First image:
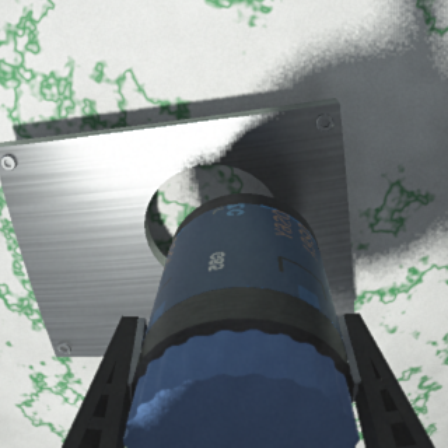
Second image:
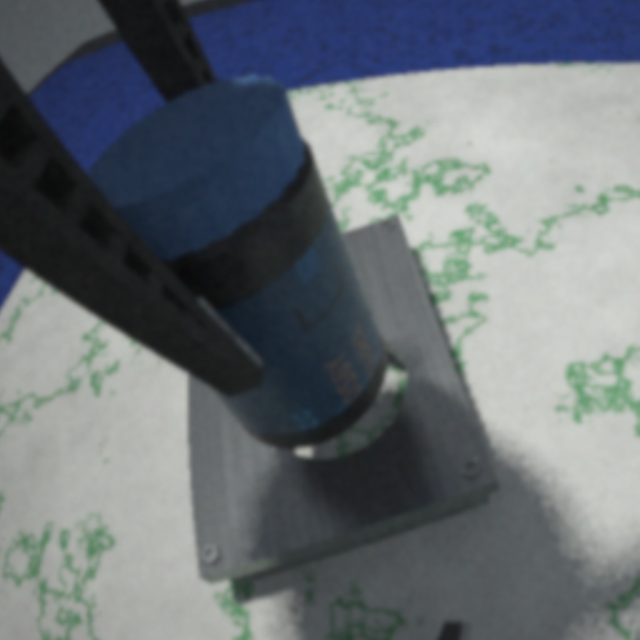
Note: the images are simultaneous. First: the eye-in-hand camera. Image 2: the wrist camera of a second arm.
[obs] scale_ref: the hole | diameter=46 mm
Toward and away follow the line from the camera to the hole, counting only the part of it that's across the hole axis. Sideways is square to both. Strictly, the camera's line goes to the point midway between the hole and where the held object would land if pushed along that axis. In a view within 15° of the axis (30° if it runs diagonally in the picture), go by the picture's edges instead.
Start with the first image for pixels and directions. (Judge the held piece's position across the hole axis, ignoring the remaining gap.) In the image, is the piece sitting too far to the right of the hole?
Yes

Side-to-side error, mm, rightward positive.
9.8 mm

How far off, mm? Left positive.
-9.8 mm

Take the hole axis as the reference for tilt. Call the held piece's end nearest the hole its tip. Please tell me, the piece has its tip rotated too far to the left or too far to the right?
Too far to the right.
